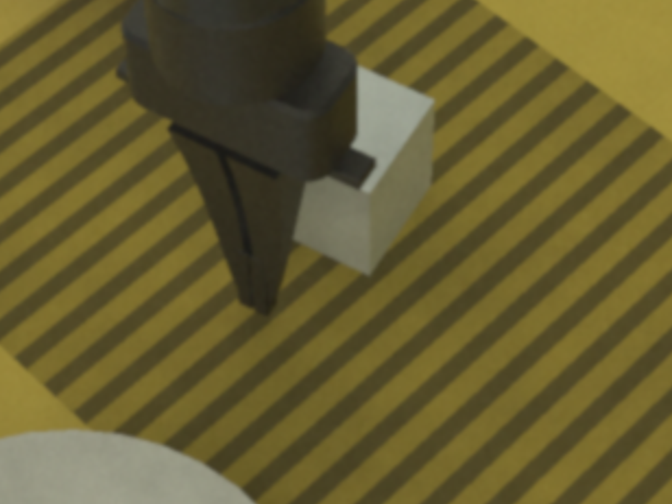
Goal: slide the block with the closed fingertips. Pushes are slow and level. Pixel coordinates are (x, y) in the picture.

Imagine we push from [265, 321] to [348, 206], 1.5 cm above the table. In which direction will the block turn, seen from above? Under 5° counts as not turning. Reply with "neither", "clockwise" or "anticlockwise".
neither
